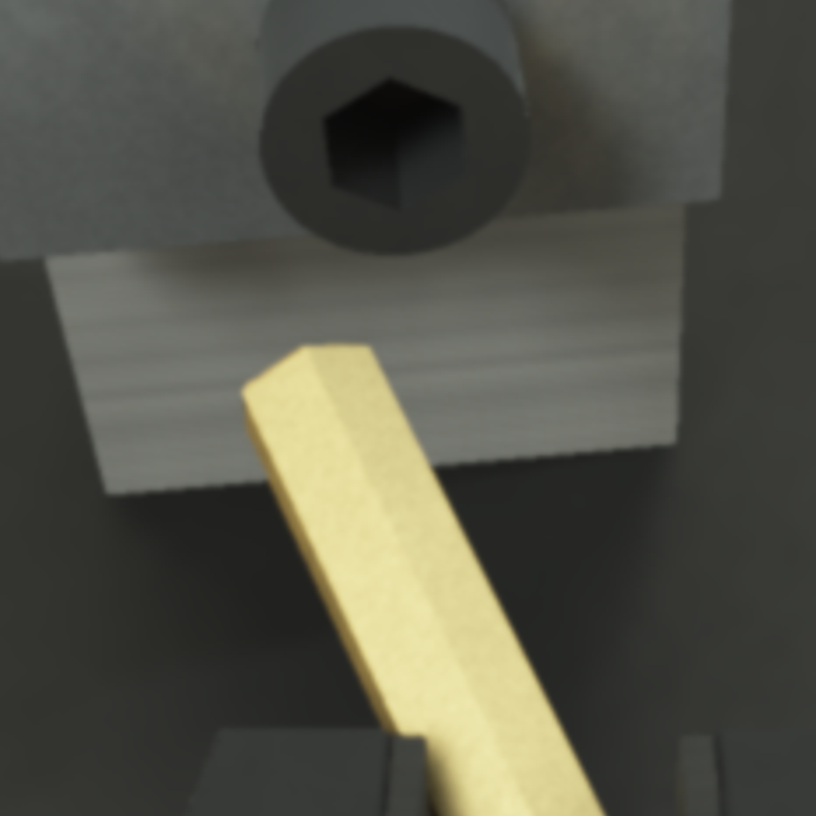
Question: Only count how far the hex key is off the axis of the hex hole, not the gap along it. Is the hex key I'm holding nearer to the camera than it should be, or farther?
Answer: It's farther than it should be.
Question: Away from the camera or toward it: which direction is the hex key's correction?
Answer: Toward the camera.
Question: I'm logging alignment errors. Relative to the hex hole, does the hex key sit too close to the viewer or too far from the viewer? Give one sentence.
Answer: It sits too far from the viewer.
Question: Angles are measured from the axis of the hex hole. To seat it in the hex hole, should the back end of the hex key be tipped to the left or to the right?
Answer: left
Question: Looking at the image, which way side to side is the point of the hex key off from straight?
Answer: Left
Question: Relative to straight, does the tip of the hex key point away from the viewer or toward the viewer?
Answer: toward
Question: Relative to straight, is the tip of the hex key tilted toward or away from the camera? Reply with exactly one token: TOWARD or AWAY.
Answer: TOWARD
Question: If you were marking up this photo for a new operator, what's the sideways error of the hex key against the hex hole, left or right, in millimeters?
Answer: Left, 6.7 mm
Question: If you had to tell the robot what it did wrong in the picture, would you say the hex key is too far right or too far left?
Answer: I'd say it's too far left.
